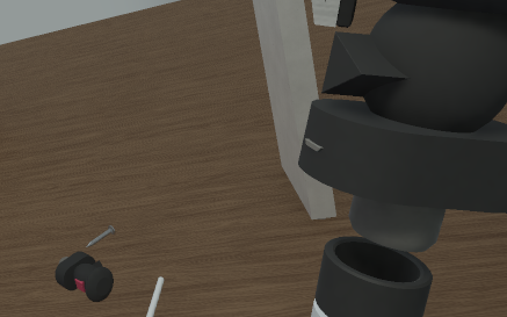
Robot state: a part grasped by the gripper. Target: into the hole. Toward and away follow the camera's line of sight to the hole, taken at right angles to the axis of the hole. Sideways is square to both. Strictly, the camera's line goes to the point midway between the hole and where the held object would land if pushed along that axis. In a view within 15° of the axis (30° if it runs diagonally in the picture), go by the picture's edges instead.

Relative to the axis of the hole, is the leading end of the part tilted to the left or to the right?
Left
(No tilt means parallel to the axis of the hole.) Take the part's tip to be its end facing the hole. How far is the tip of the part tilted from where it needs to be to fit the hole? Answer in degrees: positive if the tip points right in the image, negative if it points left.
-2°
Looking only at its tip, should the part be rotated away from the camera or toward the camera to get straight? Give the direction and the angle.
Away from the camera, 4°
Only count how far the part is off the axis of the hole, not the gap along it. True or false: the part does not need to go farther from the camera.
False
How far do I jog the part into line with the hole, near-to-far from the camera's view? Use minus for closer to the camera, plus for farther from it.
+2.3 mm
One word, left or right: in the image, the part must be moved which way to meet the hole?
left
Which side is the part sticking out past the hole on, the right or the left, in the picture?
right
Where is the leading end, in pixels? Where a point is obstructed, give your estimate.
(388, 235)
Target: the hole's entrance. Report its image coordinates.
(376, 259)
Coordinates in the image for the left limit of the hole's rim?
(335, 246)
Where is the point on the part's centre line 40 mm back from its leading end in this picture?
(448, 14)
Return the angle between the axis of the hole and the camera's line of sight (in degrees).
63°
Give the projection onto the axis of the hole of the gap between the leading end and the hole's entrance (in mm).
6.4 mm
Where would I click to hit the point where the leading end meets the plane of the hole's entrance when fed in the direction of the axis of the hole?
(381, 266)
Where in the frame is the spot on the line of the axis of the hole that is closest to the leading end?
(383, 228)
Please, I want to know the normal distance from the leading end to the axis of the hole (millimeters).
2.5 mm
